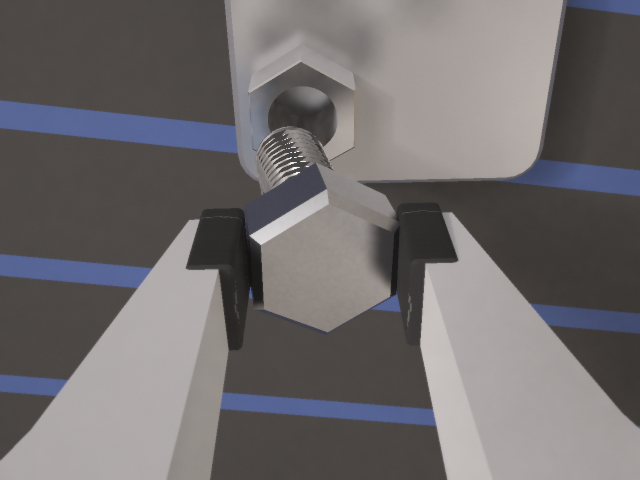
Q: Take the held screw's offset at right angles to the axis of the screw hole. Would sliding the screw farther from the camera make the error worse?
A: Yes
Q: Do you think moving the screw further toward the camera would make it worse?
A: No
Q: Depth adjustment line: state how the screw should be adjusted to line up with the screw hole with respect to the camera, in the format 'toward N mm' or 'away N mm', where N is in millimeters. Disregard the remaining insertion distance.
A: toward 5 mm
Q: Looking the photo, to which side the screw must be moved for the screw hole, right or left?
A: Right
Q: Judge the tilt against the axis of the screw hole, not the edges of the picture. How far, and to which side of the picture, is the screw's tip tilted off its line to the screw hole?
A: 9° to the left
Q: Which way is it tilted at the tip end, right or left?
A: left
